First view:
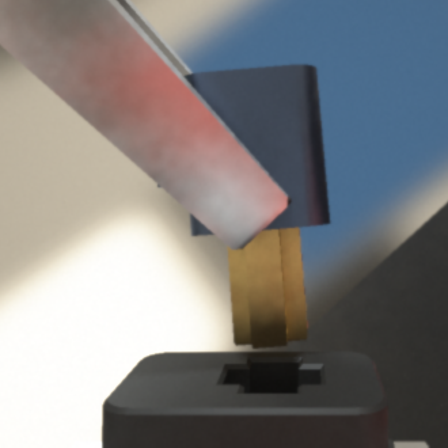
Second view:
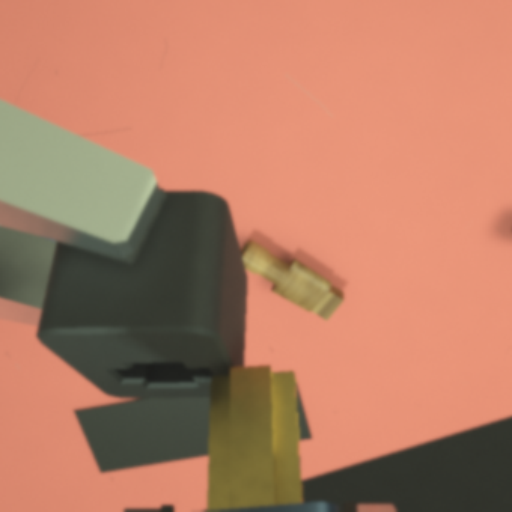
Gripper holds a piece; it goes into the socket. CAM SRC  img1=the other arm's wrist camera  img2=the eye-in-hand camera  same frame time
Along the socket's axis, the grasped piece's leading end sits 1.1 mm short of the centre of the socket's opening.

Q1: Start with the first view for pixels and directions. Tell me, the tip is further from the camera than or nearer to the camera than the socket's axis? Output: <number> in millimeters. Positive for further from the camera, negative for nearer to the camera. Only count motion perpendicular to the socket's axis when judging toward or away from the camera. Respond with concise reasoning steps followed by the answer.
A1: The first view: tip at x=272, y=339, socket at x=272, y=373
The second view: tip at x=254, y=379, socket at x=163, y=375
Let g be the gap along the axis, d the offset away from the first view's camera, and s the offset to the right in the first view
s ≈ -0.1 mm
In the first view it looks 5.8 mm out along the axis: 0.95 g + 0.32 d = 5.8
In the second view it looks 14.2 mm across the axis (right is positive): 0.96 d + 0.29 s = 14.2
Solving: g = 1.1 mm, d = 14.8 mm
Final answer: 14.8

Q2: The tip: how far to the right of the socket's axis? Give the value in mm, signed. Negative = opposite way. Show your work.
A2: Tip at x=272, y=339, socket at x=272, y=373
Gap along the axis ≈ 1.1 mm
Pushed straight in, it lands at x=272, y=345
Its miss has a component of 0.8 px to the left
Scale that way ≈ 5.95 px/mm
Offset = 0.8 / 5.95 = 0.1 mm
Final answer: -0.1

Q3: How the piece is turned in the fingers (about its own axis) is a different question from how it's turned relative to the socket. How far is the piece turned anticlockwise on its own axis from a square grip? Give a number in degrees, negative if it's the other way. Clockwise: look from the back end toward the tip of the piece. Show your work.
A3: Across its tip, its midline runs from x=237, y=342 to x=306, y=336
Square in the fingers, that would run from x=237, y=342 to x=306, y=336
So it's rolled about 0°
Final answer: 0

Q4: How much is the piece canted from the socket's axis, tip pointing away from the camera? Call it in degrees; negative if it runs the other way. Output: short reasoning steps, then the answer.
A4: If it were straight, the piece would be seen about 74° from end-on
It's seen about 78° from end-on
Its back end leans 78 - 74 = 4° further from the camera, so its tip points nearer to the camera
Final answer: -4

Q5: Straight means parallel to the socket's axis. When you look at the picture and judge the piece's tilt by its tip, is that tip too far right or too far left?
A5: The tip is too far right.

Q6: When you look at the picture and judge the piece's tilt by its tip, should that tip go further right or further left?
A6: The tip should go further left.
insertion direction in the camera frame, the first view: [0.00, 1.00, -0.07]
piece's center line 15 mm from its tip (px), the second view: x=255, y=483
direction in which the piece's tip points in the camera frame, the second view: [-0.07, -0.79, 0.61]
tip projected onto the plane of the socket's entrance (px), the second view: x=254, y=372

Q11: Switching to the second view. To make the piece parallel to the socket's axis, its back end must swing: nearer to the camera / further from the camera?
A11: further

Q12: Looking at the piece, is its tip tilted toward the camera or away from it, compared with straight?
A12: away
